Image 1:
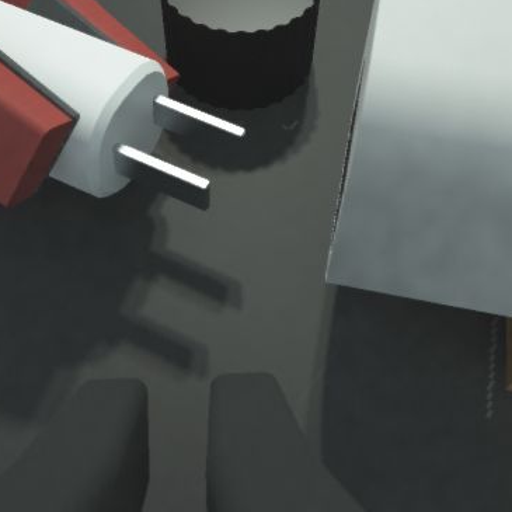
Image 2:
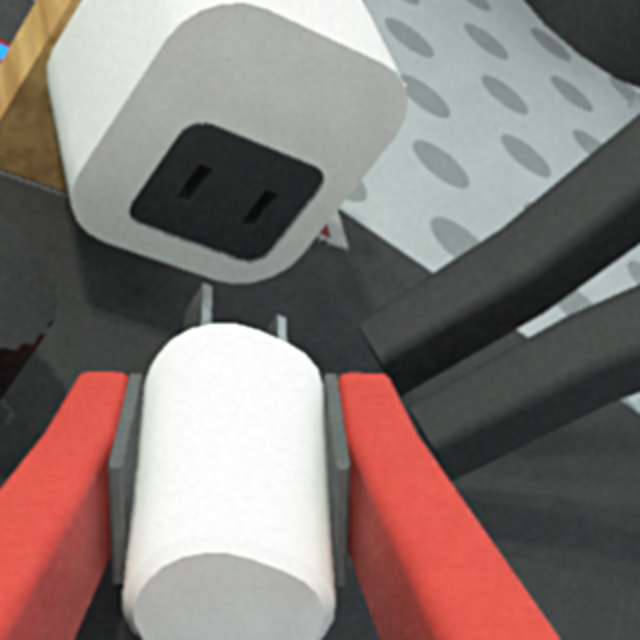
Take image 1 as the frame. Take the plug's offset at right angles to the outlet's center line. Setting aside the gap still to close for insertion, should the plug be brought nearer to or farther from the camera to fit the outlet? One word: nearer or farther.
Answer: nearer
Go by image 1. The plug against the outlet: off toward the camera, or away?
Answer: away
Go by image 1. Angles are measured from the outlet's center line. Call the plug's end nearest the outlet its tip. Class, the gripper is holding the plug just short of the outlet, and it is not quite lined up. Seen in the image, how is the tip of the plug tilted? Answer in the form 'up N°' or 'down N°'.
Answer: down 12°
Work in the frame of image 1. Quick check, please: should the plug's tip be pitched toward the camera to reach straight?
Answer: No
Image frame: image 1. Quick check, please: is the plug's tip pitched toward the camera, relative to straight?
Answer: Yes
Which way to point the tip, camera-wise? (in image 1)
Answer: Away from the camera.
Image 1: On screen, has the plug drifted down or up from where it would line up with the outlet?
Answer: Down
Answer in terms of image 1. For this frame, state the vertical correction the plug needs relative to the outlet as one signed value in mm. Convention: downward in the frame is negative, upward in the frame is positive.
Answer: +5.9 mm
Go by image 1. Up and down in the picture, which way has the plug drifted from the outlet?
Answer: Down
